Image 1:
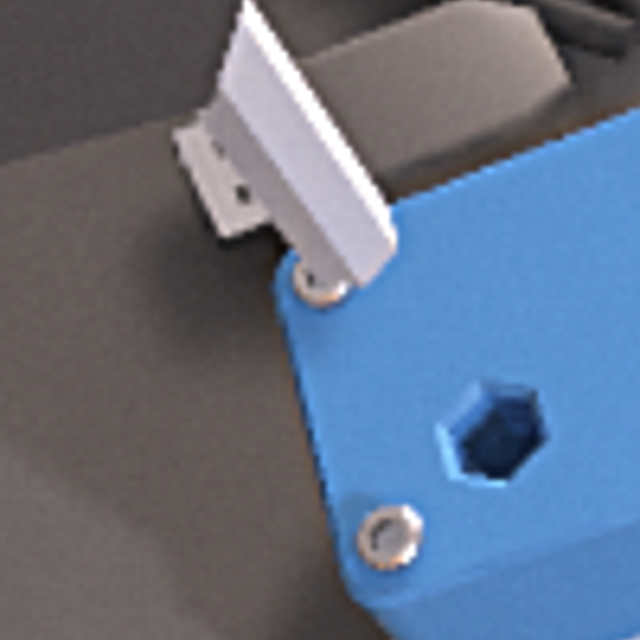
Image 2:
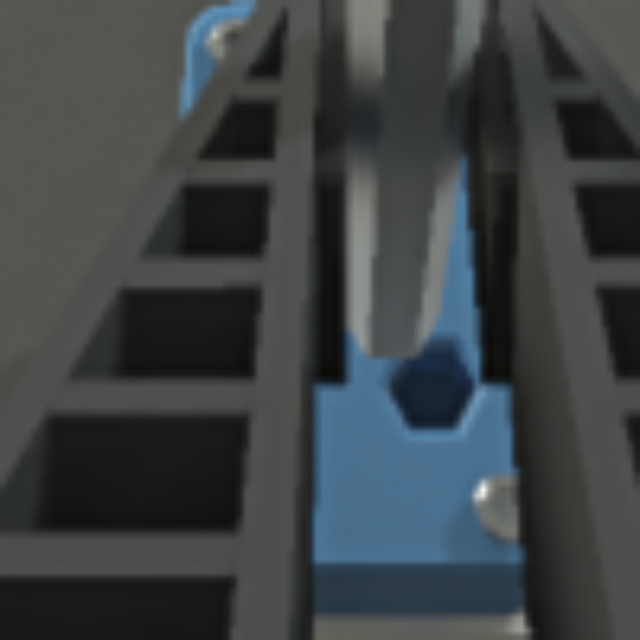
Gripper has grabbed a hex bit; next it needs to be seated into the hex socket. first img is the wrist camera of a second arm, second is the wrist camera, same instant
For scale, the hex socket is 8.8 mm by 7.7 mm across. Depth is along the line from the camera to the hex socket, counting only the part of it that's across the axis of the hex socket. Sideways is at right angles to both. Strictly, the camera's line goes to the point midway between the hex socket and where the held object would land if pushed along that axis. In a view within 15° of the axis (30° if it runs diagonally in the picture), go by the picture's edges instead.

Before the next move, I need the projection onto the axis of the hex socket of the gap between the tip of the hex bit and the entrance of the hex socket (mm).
27.9 mm
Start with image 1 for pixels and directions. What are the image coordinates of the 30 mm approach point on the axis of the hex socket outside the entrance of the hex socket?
[373, 275]
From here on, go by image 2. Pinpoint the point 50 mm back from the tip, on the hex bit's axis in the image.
[411, 70]
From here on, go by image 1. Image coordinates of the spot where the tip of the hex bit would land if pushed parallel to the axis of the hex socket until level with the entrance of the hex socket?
[465, 395]
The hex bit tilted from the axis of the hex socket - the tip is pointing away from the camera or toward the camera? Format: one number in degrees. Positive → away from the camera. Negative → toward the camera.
1
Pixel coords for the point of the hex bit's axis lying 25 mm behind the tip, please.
[242, 86]
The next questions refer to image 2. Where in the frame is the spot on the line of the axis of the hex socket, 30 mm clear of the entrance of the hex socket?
[443, 292]
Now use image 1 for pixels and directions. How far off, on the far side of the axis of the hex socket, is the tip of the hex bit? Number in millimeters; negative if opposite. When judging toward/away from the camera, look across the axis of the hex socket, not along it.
4.6
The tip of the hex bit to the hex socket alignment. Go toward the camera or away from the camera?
Toward
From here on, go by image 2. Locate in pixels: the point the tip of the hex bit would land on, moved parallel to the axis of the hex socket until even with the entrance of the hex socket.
[387, 402]
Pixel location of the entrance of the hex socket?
[432, 386]
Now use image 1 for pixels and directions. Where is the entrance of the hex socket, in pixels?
[491, 432]
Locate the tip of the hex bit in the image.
[354, 246]
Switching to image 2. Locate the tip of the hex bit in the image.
[391, 317]
